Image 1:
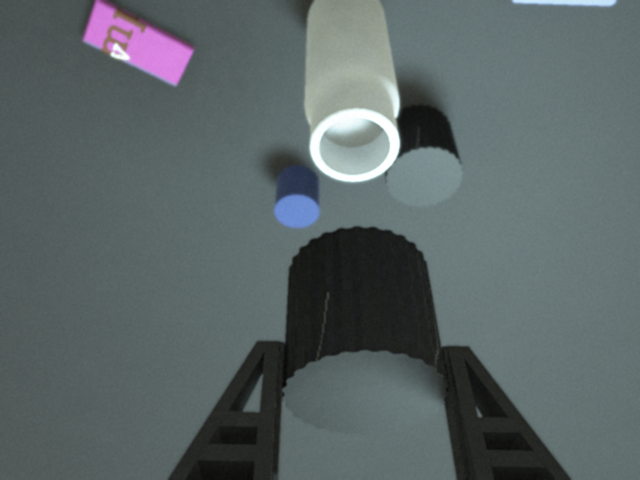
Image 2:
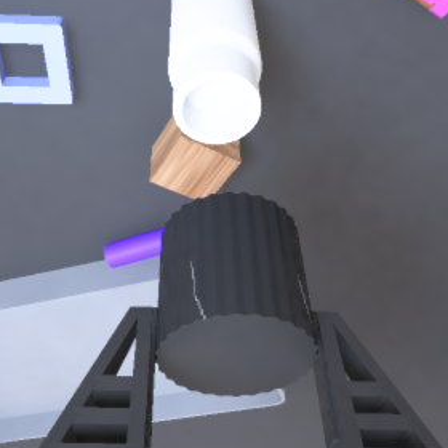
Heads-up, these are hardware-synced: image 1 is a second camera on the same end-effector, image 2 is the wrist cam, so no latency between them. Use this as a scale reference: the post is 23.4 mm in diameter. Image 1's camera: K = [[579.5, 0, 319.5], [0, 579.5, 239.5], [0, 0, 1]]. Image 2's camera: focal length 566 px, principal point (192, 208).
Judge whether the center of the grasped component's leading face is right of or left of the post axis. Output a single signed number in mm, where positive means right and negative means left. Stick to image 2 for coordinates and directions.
1.1
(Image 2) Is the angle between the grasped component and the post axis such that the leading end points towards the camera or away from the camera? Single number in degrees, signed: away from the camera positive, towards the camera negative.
0.0
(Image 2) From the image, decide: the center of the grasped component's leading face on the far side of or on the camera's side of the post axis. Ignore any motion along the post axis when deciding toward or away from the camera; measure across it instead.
Far side
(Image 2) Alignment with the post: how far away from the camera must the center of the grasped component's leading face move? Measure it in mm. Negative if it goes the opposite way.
-0.9
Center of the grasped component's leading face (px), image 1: (357, 275)
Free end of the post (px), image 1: (354, 147)
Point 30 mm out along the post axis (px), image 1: (359, 227)
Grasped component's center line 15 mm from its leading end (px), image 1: (361, 335)
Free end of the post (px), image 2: (217, 110)
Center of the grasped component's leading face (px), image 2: (229, 240)
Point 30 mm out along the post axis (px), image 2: (221, 188)
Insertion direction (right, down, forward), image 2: [0.00, -0.72, 0.70]
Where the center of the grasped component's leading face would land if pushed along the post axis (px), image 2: (221, 113)
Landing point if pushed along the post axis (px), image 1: (350, 145)
